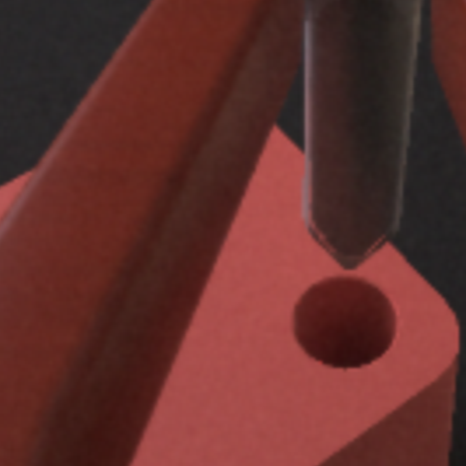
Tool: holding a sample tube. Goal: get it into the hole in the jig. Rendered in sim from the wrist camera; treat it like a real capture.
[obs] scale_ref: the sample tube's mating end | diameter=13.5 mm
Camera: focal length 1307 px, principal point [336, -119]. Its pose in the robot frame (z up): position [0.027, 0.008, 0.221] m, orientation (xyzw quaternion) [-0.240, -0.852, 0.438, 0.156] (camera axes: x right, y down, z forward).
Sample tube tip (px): [349, 259]
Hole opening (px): [346, 320]
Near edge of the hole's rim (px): [345, 367]
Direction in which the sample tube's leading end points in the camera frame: [-0.02, 0.74, 0.68]
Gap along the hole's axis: 1.55 cm
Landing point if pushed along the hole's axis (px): [349, 322]
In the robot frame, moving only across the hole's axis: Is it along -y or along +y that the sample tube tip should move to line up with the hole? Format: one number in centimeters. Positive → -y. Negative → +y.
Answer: 0.06
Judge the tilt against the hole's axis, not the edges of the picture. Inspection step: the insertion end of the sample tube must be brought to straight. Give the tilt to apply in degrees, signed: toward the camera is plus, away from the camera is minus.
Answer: 5.4°
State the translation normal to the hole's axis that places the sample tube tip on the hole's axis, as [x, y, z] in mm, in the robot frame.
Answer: [0.2, -0.6, 0.0]
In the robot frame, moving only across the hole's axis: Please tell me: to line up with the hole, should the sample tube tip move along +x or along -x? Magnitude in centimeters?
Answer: 0.02 cm +x
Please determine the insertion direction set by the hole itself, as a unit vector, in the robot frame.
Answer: [-0.08, -0.01, -1.00]
